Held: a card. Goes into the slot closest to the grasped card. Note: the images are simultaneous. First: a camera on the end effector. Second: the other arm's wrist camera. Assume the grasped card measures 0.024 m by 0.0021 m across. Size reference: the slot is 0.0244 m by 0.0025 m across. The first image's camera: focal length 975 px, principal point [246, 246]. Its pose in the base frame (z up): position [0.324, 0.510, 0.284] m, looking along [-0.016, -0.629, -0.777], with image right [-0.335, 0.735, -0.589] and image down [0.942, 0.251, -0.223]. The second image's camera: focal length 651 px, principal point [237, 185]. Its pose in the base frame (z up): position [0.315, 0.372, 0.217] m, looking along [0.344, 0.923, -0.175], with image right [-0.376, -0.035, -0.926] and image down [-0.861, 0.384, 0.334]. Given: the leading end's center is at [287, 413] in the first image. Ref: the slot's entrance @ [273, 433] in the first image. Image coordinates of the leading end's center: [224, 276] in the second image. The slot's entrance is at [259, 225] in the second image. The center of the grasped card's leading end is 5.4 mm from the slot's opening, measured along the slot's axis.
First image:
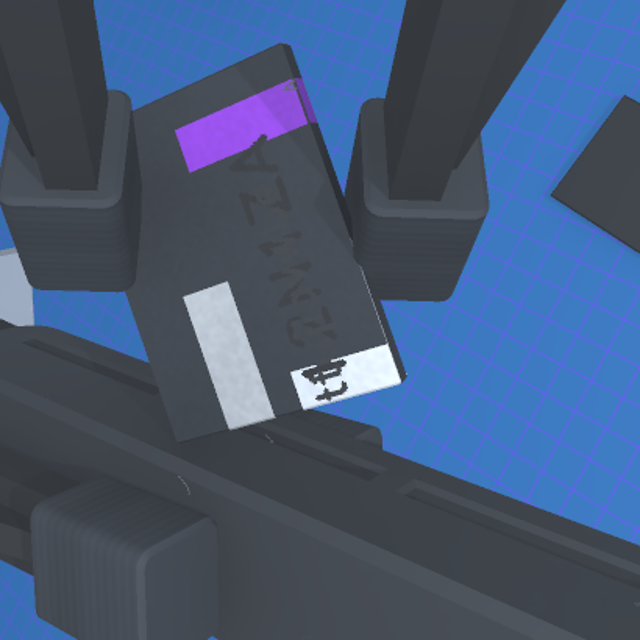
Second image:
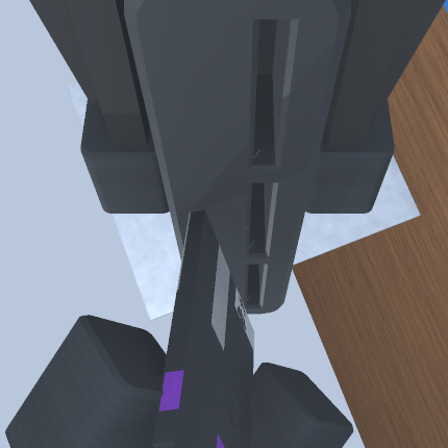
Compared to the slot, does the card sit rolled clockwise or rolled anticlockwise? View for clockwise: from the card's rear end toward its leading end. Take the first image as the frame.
Anticlockwise
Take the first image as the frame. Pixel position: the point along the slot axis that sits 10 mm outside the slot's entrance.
[278, 341]
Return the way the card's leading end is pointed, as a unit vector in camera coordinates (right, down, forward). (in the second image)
[0.04, -0.61, 0.79]
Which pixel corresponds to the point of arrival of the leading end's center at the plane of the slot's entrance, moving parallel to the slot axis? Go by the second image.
[224, 239]
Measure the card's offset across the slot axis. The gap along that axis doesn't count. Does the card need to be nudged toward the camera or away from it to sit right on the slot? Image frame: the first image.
Away from it
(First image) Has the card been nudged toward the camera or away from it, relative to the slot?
Toward it
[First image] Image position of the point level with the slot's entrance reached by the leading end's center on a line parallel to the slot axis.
[284, 465]
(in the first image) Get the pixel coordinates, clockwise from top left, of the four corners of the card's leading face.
[177, 444], [187, 438], [407, 378], [401, 384]
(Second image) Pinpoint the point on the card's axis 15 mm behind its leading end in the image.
[216, 367]
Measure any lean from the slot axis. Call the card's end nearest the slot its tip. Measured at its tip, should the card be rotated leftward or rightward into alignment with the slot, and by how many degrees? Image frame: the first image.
Leftward, 22°
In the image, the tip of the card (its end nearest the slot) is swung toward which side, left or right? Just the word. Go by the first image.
right
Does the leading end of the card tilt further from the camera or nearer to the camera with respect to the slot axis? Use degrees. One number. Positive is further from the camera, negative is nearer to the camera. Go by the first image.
-15
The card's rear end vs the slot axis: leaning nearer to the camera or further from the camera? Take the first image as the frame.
Further
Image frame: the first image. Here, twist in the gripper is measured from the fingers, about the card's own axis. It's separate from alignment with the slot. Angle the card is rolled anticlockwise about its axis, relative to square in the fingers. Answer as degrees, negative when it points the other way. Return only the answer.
-26
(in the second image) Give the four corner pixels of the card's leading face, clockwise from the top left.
[189, 211], [205, 208], [254, 331], [240, 333]
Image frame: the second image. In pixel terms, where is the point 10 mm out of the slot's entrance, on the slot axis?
[260, 298]
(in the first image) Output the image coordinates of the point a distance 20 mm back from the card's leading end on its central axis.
[217, 212]
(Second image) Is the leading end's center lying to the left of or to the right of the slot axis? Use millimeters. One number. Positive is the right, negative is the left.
-4.8
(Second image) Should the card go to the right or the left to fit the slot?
It should go to the right.
